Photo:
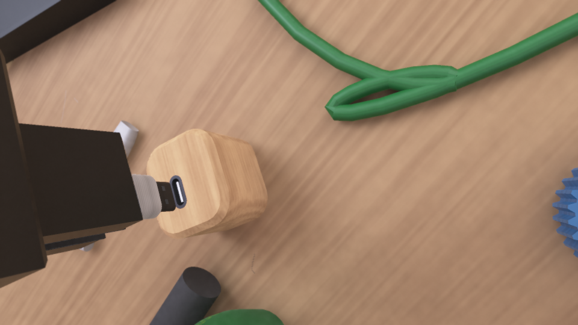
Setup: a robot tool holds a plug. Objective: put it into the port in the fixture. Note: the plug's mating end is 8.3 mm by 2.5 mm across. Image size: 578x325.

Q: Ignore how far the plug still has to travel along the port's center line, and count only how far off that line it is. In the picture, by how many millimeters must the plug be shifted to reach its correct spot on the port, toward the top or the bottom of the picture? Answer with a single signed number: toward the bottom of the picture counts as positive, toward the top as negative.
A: -1 mm
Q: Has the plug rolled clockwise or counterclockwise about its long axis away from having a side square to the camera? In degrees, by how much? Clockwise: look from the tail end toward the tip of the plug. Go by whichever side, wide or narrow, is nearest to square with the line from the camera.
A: Counterclockwise, 19°
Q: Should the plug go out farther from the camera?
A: Yes
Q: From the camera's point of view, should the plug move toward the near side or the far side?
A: Toward the far side.
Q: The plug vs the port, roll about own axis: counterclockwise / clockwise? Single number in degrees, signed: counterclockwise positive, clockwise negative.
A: 0
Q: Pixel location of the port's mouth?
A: [178, 191]
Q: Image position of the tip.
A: [170, 196]
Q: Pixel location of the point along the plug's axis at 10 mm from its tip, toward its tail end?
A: [142, 196]
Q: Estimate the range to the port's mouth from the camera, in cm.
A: 11.7 cm
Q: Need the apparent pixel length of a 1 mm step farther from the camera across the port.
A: 2.5
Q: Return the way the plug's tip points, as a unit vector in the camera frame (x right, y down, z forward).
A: [0.39, 0.08, 0.92]
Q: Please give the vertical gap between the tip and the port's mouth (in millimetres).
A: 12 mm
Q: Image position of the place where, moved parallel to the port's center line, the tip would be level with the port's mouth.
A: [198, 195]
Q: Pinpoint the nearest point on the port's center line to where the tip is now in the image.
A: [148, 192]
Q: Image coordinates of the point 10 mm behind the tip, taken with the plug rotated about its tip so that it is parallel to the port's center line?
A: [141, 197]
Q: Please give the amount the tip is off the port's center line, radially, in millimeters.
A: 8 mm
